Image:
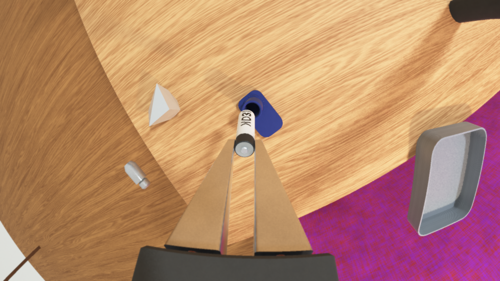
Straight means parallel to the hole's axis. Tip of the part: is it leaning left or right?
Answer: Left.
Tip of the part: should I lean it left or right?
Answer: Right.
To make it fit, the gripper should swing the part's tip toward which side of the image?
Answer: Right
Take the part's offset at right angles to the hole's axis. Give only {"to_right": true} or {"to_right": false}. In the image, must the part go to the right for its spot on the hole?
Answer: {"to_right": true}
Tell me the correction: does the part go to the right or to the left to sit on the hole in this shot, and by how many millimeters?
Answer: To the right, 2 millimeters
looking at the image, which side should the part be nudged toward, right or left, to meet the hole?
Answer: right
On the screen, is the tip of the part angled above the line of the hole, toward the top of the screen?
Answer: Yes
